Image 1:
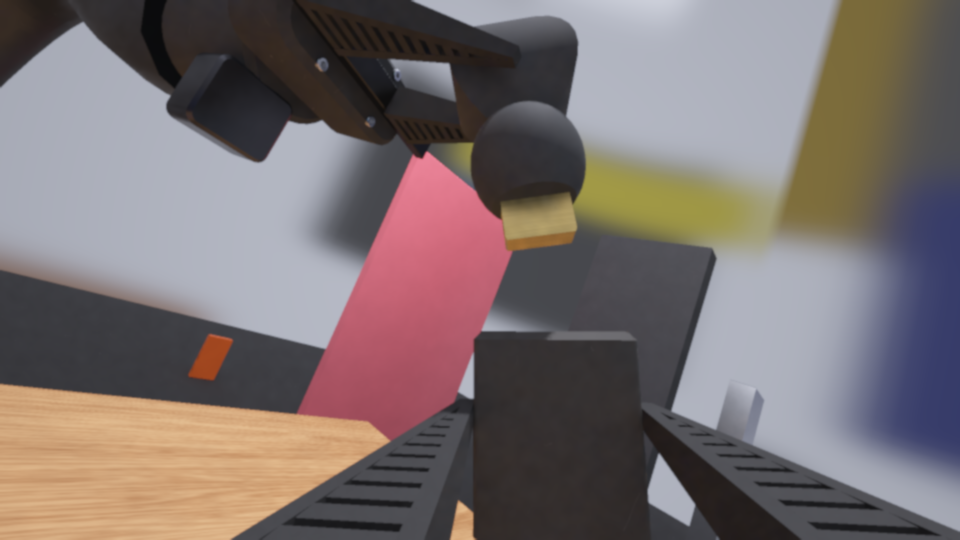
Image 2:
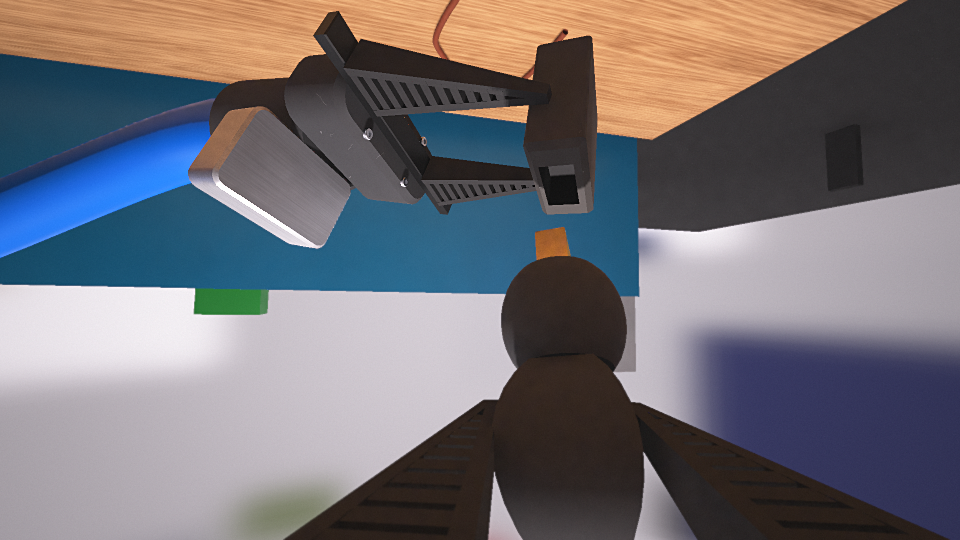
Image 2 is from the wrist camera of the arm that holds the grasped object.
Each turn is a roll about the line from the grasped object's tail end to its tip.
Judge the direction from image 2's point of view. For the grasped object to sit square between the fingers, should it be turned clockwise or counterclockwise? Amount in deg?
13° clockwise
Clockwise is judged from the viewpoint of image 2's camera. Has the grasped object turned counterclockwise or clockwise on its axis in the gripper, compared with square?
Counterclockwise
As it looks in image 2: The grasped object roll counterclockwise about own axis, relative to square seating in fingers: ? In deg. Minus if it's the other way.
+13
